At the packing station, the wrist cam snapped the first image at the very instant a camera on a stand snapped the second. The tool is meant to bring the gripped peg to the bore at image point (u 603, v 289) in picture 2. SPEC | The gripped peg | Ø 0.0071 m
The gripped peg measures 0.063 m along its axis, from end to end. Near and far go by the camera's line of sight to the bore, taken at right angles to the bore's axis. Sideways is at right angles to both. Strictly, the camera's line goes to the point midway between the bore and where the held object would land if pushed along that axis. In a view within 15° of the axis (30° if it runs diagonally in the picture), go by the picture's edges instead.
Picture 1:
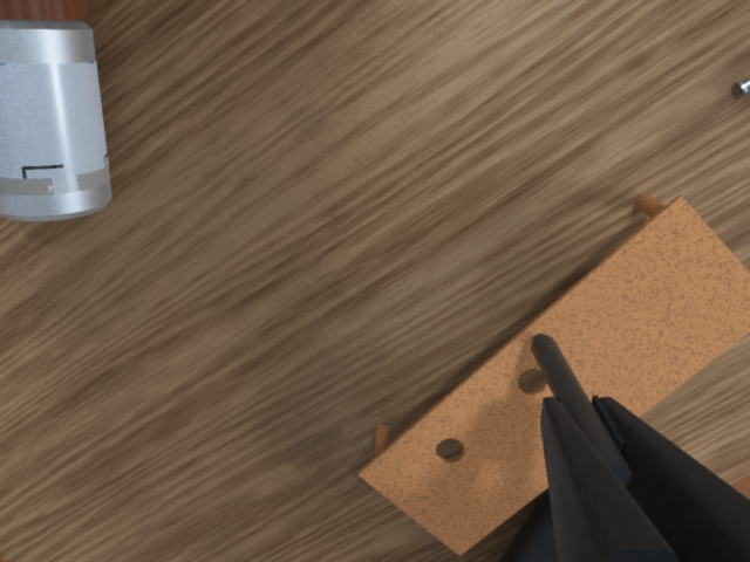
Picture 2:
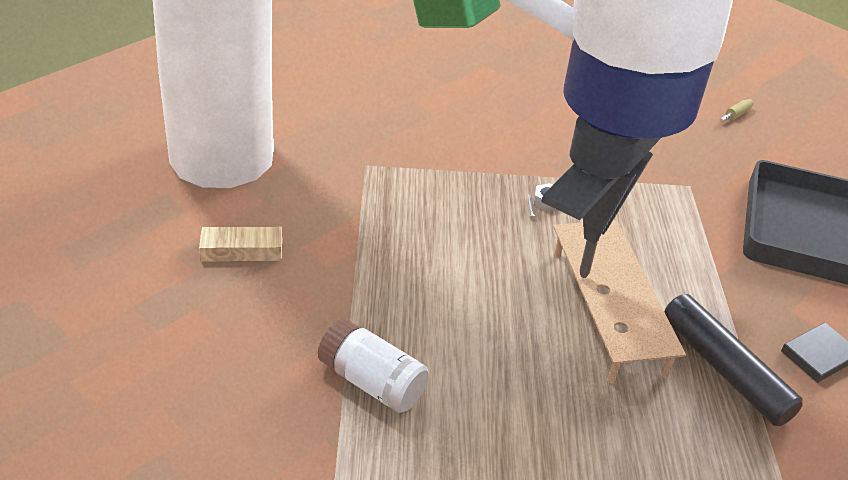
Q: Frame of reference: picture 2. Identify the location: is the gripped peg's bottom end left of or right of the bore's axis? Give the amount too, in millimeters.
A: left, 14.3 mm
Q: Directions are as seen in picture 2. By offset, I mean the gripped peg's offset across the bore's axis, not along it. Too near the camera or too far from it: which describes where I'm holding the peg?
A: Too far from it.
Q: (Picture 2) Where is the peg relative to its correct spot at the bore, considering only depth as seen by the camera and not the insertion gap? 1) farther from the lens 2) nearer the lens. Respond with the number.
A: 1
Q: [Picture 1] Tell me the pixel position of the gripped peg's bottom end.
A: (540, 340)
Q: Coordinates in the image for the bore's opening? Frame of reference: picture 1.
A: (532, 382)
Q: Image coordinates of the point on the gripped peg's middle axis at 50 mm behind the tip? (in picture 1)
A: (594, 442)
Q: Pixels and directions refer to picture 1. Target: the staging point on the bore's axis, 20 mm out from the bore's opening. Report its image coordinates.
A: (548, 420)
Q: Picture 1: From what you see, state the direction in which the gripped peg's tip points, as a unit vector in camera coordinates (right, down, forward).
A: [0.00, -0.35, 0.94]
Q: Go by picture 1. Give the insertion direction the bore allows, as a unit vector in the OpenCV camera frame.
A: [0.00, -0.35, 0.94]
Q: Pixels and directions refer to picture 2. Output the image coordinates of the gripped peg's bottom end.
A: (583, 275)
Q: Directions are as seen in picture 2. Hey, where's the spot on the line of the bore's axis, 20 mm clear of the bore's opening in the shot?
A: (609, 266)
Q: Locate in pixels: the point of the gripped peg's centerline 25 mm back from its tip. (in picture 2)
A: (590, 247)
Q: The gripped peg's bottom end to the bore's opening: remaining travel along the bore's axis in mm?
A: 2.4 mm
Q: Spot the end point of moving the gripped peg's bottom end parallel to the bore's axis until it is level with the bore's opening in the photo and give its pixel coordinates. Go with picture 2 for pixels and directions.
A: (582, 278)
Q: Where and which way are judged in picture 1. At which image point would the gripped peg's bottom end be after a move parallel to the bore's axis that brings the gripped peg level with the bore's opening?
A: (538, 336)
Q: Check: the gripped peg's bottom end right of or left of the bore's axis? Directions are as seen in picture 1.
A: right
